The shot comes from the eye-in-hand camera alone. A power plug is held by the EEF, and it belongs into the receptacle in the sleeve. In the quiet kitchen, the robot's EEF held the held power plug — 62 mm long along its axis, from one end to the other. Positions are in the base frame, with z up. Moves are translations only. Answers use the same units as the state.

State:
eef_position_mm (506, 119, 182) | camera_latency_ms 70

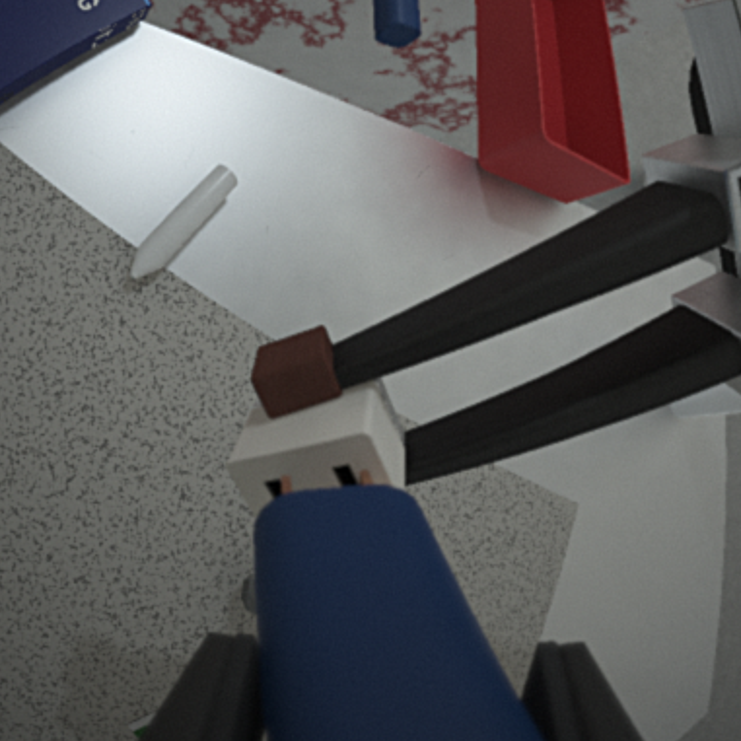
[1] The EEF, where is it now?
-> (506, 119, 182)
